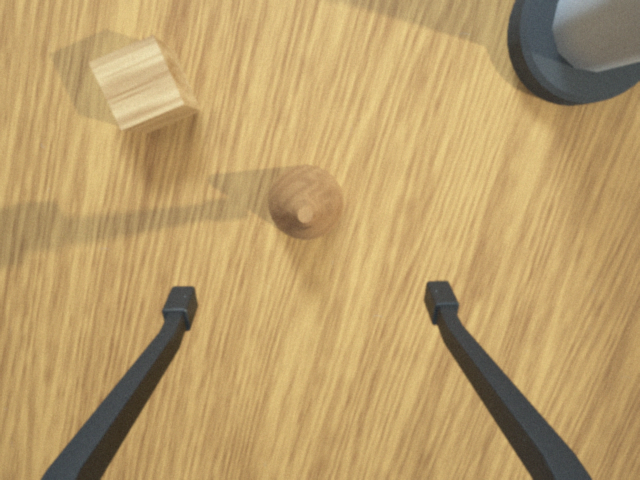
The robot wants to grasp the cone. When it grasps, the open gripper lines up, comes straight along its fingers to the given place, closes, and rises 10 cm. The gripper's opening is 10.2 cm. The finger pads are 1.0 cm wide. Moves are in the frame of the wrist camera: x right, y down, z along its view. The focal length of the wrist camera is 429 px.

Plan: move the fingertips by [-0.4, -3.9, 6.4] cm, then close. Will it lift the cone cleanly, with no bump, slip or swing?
Yes.

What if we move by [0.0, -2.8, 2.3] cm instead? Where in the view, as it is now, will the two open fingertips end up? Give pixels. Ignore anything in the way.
[210, 233] and [413, 230]

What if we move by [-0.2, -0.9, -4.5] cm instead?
[151, 286] and [449, 279]
